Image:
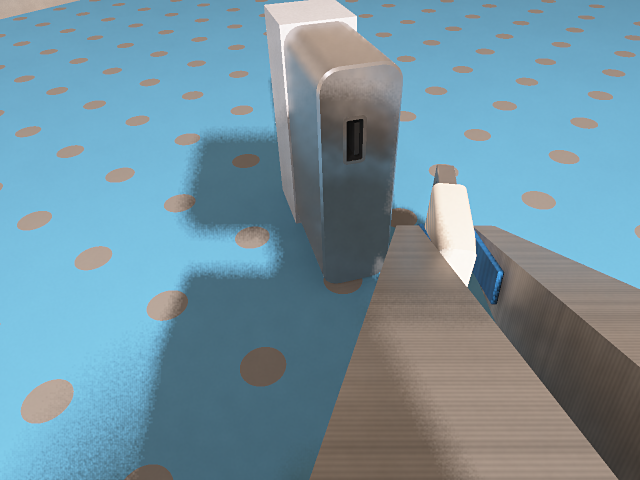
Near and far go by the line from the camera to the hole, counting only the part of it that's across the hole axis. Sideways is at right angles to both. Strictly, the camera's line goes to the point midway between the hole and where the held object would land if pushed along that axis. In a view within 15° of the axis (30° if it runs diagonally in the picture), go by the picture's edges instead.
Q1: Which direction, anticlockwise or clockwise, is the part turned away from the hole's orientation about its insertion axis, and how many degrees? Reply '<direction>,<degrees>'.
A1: clockwise,2

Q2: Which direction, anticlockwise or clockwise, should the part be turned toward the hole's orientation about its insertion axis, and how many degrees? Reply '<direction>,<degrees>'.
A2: anticlockwise,2

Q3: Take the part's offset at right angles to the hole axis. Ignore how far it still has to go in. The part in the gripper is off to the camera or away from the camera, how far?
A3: Away from the camera, 19.2 mm.

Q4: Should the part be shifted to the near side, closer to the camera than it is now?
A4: Yes

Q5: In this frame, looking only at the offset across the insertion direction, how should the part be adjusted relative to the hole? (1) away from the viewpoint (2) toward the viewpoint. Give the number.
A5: 2

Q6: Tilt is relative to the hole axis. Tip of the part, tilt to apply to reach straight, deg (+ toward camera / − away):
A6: 16°

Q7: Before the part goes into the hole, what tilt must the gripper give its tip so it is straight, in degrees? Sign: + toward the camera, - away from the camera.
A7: +16°

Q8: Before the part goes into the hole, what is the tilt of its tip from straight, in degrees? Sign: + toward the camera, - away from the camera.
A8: -16°

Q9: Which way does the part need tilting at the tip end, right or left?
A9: Left

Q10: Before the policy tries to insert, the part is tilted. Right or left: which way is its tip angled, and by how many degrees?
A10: Right, 18 degrees

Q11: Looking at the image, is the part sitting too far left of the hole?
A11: No

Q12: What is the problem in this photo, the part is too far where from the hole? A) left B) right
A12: B

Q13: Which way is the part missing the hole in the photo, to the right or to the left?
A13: It's missing it to the right.
